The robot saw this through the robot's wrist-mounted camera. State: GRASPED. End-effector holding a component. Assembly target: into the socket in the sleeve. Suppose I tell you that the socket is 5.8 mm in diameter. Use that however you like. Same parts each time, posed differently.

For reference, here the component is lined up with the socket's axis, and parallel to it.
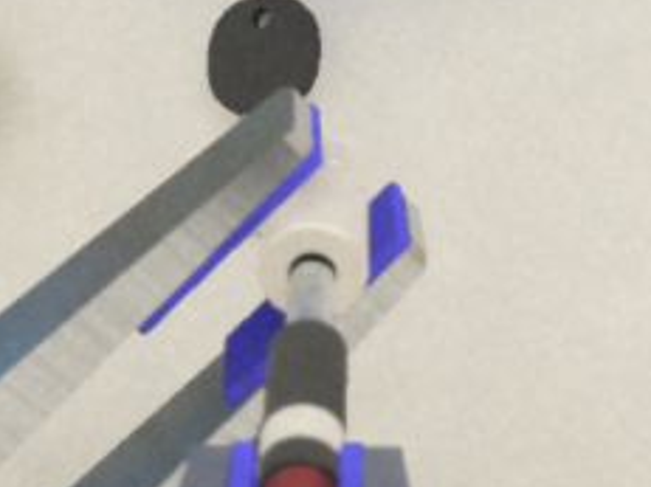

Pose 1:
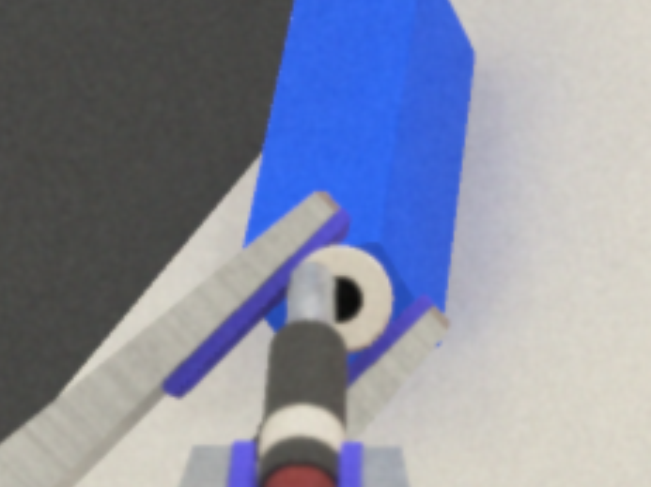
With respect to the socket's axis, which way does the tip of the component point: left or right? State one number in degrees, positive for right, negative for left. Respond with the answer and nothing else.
0
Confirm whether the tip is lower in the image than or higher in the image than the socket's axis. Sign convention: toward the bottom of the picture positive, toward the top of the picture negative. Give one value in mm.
-1.9
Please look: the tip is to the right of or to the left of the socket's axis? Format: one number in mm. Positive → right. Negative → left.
-3.0
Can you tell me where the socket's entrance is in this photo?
[339, 299]

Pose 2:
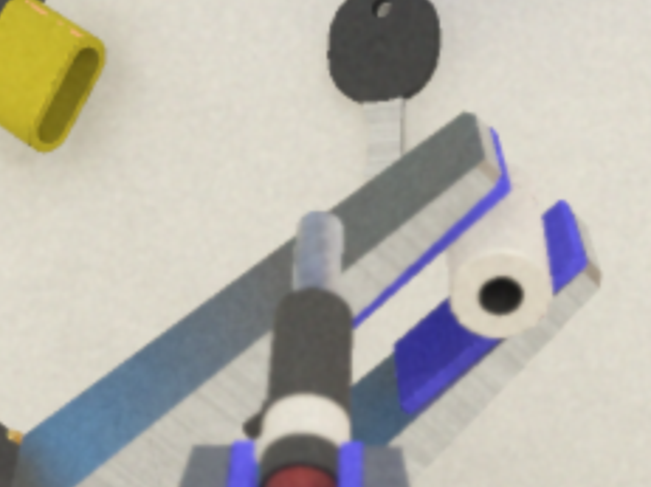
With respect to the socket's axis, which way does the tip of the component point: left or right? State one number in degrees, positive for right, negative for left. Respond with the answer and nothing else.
1
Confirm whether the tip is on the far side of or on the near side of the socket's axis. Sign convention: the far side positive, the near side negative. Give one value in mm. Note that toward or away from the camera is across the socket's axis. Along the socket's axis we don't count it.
-15.9
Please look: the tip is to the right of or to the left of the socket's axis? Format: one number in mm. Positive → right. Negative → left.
-21.1
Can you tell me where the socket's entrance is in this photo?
[500, 296]

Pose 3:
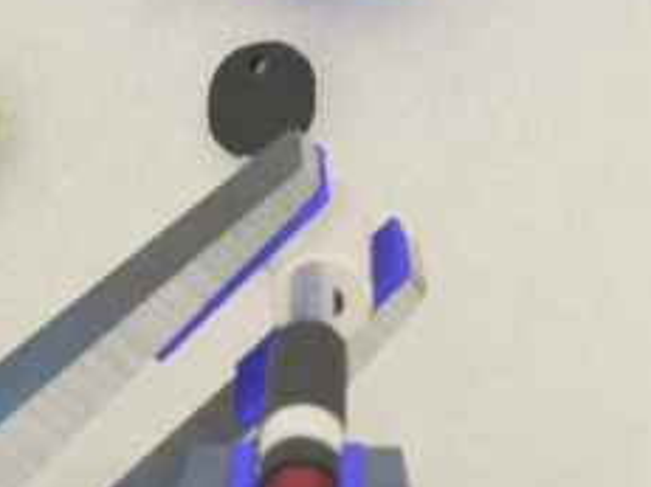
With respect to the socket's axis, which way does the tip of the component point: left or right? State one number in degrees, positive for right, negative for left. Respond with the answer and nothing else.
1
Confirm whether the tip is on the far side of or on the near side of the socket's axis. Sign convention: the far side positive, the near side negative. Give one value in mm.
-9.1
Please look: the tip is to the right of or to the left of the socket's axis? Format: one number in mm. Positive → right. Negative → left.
-1.1
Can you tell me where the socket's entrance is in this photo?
[320, 302]

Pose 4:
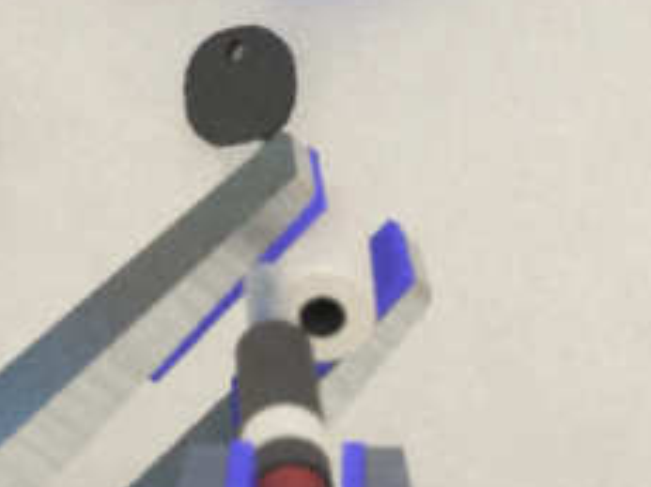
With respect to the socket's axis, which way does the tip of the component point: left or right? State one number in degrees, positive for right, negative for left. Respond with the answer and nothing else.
-3
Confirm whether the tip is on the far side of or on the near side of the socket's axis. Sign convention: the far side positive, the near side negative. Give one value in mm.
-5.3
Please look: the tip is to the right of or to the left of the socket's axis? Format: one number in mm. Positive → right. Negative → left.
-6.5
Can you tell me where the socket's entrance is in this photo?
[322, 317]

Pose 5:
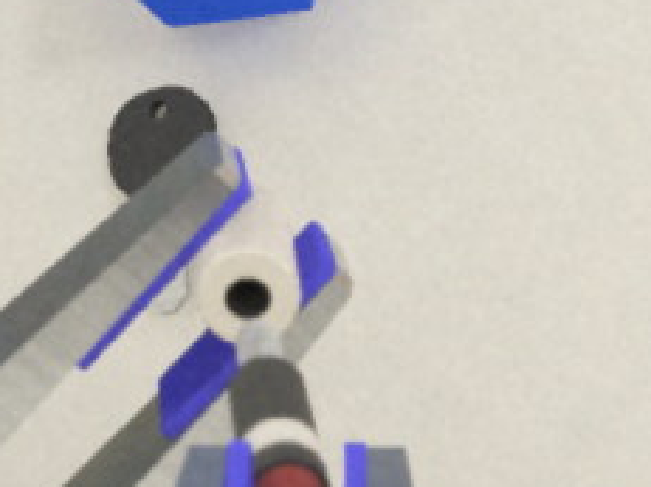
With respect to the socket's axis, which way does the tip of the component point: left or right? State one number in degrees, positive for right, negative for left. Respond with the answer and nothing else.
-2
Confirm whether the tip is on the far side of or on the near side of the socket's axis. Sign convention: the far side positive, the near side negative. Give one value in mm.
1.2
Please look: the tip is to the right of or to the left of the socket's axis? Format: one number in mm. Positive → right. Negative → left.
0.6
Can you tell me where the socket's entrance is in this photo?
[248, 298]

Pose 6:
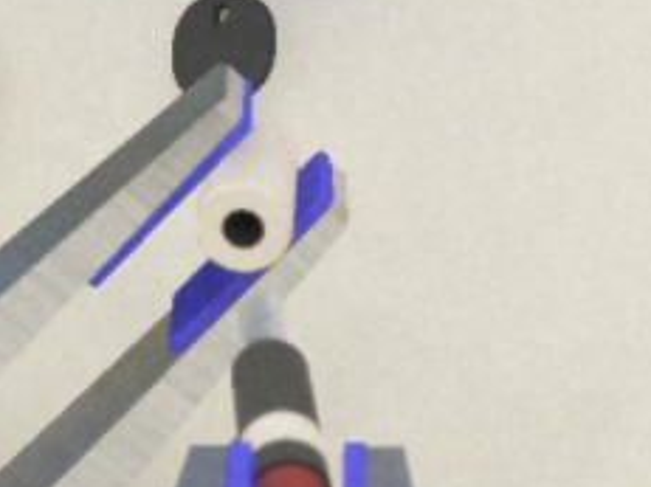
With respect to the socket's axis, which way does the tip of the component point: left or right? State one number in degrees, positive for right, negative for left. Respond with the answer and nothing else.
-6
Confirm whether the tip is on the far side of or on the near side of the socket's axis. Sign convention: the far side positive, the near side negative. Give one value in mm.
-3.0
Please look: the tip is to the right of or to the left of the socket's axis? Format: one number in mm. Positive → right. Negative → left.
3.3
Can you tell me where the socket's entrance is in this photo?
[243, 229]
